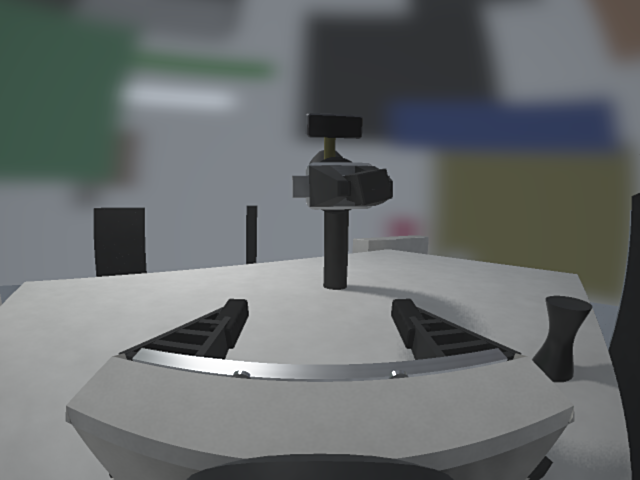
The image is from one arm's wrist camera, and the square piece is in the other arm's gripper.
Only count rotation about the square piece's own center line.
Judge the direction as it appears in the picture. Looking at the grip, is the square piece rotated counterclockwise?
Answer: yes

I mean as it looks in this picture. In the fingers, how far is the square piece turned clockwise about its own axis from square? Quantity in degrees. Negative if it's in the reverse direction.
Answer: -13
